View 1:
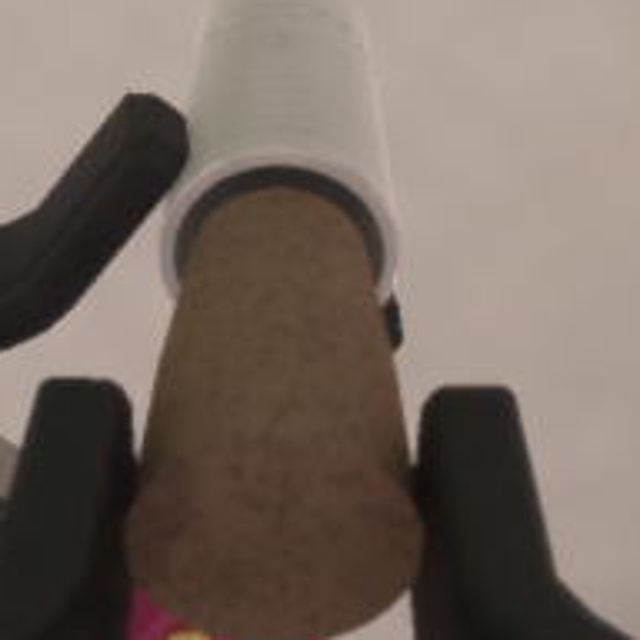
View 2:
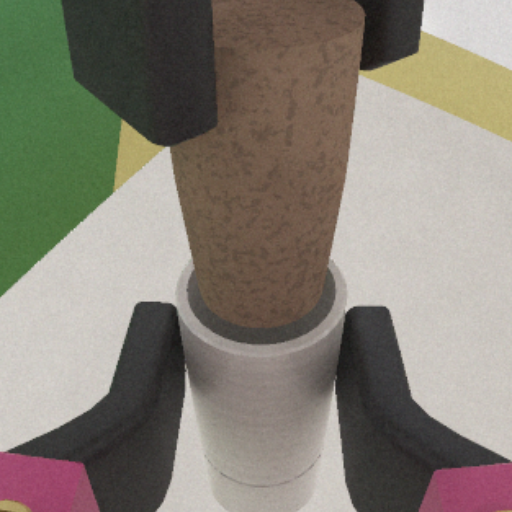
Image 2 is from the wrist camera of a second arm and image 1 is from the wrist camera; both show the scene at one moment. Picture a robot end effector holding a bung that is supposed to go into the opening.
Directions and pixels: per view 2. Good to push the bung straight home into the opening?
Yes. It's lined up and straight, so push it straight in.
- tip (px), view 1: [279, 265]
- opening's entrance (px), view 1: [279, 259]
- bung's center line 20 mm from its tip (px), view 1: [276, 408]
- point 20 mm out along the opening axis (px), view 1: [276, 399]
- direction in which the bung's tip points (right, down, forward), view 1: [0.03, -0.49, 0.87]
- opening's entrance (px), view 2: [261, 286]
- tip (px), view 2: [261, 280]
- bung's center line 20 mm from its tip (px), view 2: [259, 145]
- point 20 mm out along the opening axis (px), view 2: [260, 153]
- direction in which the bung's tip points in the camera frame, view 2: [0.01, 0.80, 0.60]
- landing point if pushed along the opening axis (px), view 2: [261, 286]
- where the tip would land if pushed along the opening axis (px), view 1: [279, 259]
